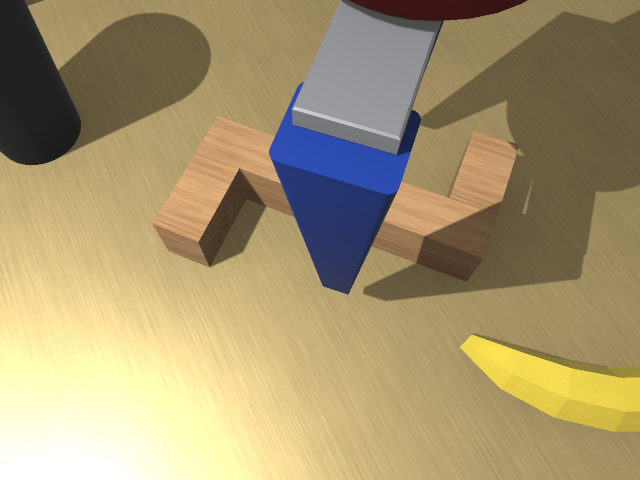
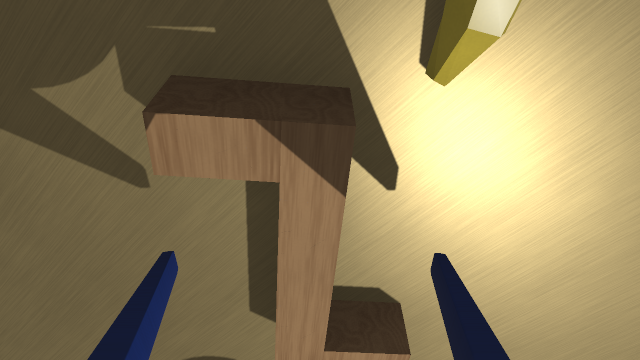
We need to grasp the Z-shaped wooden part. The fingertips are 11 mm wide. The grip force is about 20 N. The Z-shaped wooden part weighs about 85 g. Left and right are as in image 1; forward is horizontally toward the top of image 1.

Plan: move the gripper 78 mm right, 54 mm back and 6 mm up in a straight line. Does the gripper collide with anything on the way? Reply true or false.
false
